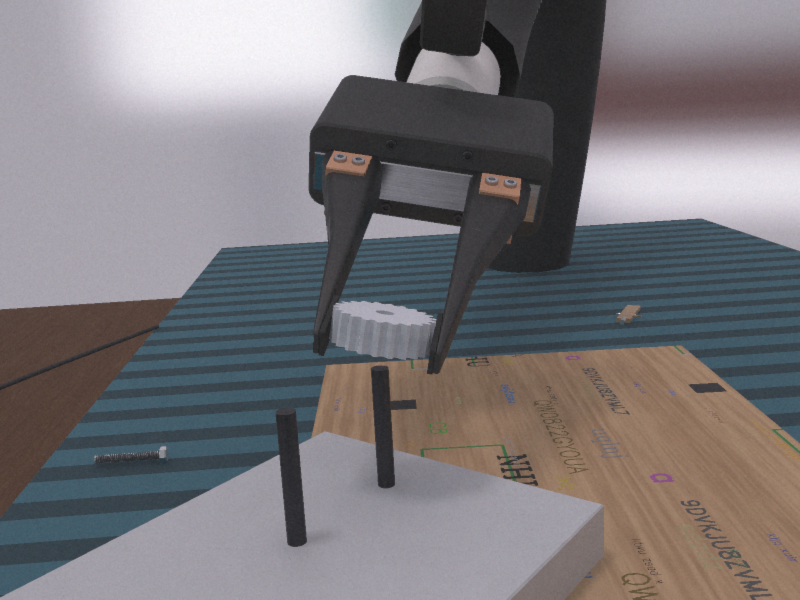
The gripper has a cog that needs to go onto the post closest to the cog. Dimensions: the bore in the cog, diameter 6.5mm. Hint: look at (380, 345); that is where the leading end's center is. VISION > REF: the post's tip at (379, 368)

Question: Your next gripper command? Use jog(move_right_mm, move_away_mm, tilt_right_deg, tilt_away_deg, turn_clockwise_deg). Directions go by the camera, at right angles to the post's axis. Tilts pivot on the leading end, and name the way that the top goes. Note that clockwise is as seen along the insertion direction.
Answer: jog(-0.7, 1.4, -11, -3, 0)
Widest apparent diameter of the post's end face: 18 px
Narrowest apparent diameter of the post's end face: 6 px
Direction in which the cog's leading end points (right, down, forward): [-0.14, 0.98, 0.17]
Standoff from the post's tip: 9 mm
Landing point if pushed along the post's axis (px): (381, 369)
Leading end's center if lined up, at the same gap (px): (378, 344)
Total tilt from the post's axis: 12°
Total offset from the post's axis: 2 mm
